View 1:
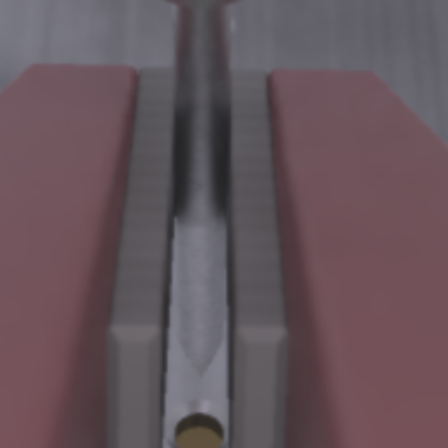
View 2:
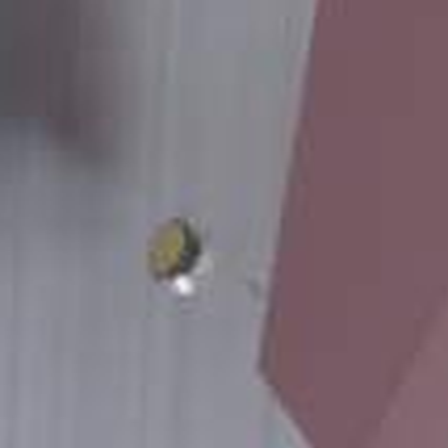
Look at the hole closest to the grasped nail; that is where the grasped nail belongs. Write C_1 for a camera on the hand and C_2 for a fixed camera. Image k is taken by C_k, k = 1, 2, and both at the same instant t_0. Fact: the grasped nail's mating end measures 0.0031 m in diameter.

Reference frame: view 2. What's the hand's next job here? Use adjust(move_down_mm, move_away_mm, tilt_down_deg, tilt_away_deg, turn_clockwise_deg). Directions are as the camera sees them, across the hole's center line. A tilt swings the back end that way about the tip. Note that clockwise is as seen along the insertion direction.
adjust(0.0, 0.0, 0, 0, 0)
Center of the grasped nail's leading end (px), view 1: (200, 374)
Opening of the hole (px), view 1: (199, 429)
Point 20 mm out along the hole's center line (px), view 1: (201, 260)
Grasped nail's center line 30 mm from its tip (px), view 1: (201, 72)
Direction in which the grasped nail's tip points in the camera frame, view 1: [-0.05, 0.66, 0.75]
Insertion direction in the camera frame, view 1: [-0.06, 0.66, 0.75]
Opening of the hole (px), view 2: (182, 254)
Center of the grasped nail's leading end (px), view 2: (245, 280)
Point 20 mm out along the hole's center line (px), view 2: (366, 332)
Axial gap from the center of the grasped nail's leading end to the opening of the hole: 7.2 mm
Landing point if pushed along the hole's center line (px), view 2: (181, 254)
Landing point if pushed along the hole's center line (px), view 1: (199, 429)
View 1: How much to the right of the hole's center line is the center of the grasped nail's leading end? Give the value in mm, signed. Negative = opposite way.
0.0
